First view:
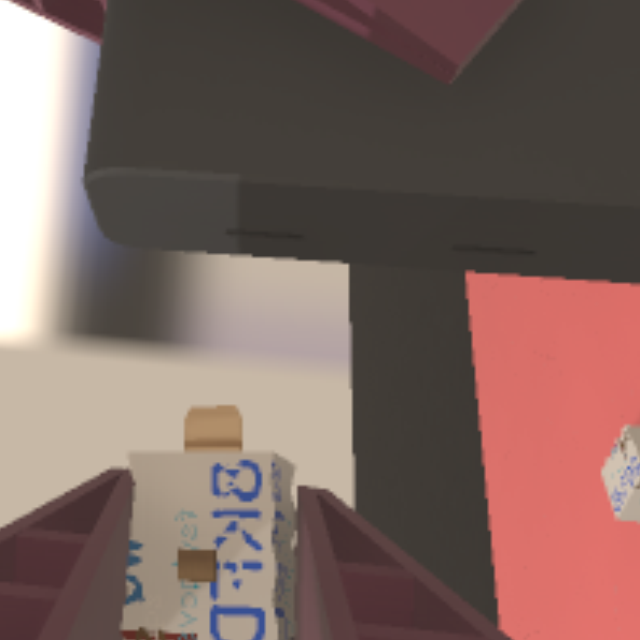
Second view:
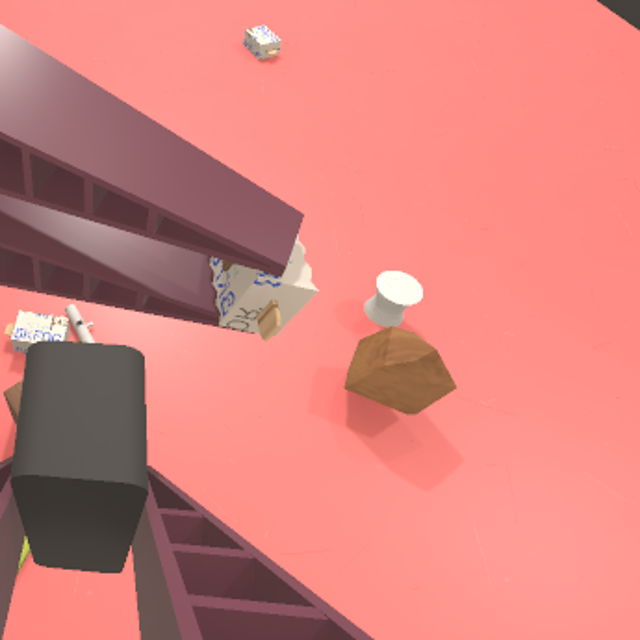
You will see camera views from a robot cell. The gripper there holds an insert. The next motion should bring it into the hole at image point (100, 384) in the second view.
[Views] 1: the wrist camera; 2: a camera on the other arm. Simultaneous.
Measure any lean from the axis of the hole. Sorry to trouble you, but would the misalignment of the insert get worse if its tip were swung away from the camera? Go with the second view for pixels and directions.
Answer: No

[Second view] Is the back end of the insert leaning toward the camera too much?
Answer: No

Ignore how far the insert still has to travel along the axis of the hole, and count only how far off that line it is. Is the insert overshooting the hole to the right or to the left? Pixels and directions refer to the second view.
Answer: right

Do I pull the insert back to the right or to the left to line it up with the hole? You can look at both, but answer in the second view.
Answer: left

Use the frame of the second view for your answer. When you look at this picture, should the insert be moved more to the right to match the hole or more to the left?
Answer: left
